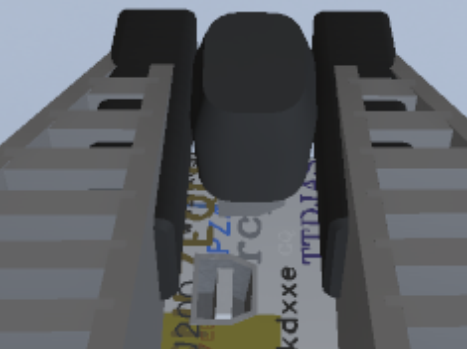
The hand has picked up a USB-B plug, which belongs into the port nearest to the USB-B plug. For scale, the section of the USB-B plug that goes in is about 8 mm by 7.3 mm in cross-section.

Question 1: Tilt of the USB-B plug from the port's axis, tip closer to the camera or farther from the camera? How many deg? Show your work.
Tip at (252, 181)
30 mm back along its center line: (254, 69)
If it were straight, that would be at (285, 15)
The difference has a component of 54.7 px closer to the camera
At about 9.26 px/mm, that's 54.7 / 9.26 = 5.9 mm
Its rear end leans asin(5.9 / 30) = 11° that way, so its tip points farther from the camera
Answer: 11° farther

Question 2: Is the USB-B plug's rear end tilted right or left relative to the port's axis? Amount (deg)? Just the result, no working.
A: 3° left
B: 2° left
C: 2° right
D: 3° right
A

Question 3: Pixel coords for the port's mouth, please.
(225, 288)

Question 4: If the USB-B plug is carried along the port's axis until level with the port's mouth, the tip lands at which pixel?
(231, 286)

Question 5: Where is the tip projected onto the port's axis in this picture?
(244, 183)
